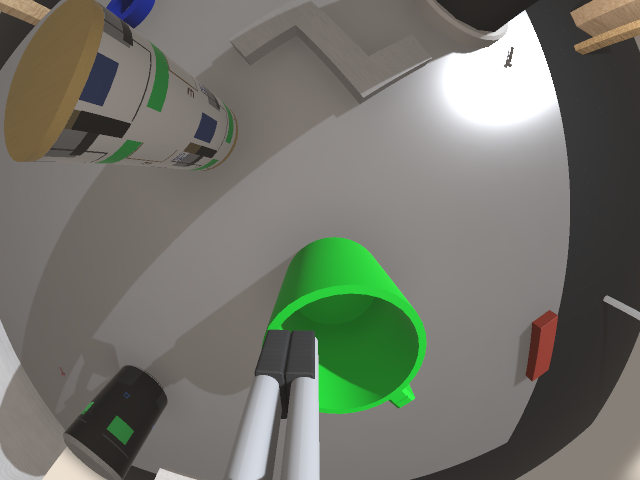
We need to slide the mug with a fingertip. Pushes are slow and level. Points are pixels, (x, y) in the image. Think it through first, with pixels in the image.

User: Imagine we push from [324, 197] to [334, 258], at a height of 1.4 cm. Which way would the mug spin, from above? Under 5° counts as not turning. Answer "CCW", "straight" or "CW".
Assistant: Center of mass: [343, 315]
The line of the push goes through the center of mass.
That leaves almost no lever to turn it.
Answer: straight
